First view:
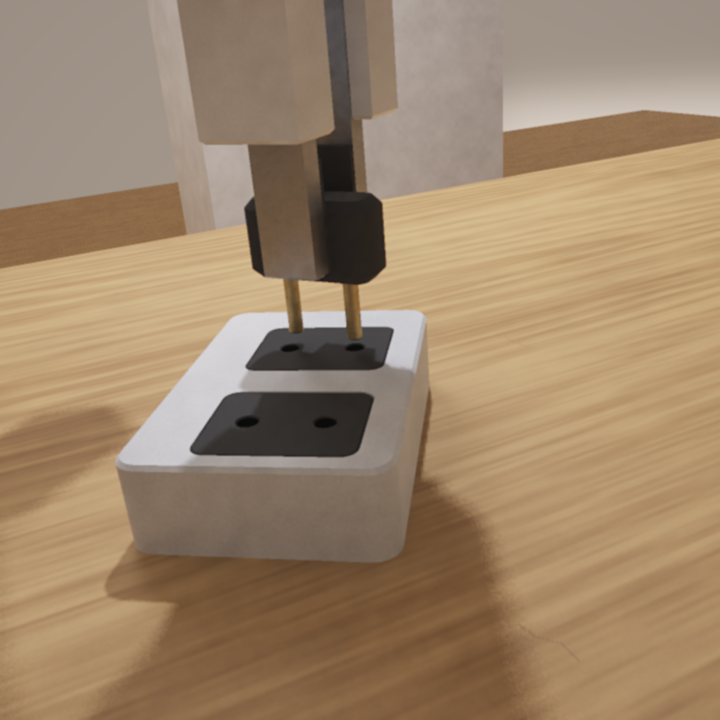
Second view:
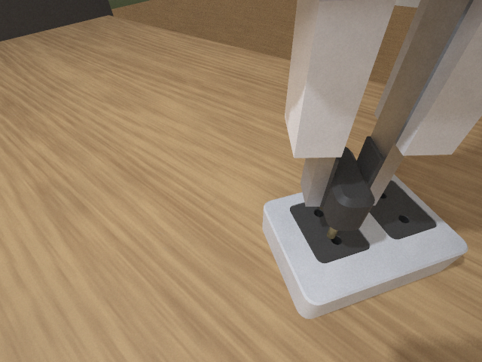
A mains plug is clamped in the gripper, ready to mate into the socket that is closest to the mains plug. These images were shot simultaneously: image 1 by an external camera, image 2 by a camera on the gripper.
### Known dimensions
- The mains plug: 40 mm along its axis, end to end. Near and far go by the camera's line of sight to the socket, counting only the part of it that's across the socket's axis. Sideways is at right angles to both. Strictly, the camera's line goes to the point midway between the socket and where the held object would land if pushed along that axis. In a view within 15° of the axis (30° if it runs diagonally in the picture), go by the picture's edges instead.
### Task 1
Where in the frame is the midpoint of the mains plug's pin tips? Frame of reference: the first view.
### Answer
(325, 334)
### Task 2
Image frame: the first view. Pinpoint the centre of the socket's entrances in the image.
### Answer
(322, 347)
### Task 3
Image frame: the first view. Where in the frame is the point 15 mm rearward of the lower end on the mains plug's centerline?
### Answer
(320, 285)
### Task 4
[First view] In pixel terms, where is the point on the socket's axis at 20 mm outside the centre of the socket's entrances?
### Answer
(315, 281)
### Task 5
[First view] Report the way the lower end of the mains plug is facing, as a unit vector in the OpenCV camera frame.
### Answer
[0.08, 0.91, 0.41]
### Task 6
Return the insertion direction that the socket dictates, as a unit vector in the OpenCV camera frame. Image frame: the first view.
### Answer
[0.08, 0.91, 0.41]
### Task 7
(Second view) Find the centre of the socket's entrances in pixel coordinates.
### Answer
(327, 225)
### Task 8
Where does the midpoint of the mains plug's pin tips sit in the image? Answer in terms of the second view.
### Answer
(326, 221)
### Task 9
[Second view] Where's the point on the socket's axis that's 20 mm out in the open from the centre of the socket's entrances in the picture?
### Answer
(336, 204)
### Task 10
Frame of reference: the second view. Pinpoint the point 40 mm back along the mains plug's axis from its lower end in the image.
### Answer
(346, 169)
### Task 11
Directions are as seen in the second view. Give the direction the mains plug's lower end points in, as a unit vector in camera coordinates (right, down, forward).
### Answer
[0.03, 0.69, 0.72]
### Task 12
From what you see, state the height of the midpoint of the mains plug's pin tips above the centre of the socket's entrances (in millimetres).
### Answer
3.6 mm
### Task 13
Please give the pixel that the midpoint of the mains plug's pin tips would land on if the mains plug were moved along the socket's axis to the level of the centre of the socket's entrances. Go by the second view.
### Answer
(325, 224)
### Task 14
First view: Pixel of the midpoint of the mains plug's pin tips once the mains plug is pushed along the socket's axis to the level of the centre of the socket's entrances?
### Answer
(326, 346)
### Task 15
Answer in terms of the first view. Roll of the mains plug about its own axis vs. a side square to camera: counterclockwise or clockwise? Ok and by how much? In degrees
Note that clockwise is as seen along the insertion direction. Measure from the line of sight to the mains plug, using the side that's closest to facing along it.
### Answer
clockwise, 30 deg
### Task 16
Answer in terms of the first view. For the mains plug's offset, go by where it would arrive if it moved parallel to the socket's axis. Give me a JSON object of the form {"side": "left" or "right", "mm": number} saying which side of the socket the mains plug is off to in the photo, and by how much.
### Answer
{"side": "right", "mm": 1.2}
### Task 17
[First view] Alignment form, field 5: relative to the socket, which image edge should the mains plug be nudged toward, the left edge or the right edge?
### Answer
Left edge
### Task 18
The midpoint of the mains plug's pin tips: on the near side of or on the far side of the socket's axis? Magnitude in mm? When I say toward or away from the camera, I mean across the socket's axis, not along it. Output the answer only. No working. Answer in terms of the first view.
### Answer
far side, 0.5 mm
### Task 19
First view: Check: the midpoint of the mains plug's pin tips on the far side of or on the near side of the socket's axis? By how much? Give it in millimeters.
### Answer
far side, 0.5 mm
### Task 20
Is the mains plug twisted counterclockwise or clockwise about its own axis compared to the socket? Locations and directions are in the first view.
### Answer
clockwise
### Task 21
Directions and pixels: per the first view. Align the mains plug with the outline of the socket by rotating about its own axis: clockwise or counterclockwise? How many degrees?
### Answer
counterclockwise, 17 deg
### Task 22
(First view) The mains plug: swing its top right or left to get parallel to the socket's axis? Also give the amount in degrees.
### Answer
0 deg
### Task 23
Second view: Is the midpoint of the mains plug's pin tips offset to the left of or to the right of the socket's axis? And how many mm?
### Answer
left, 1.3 mm
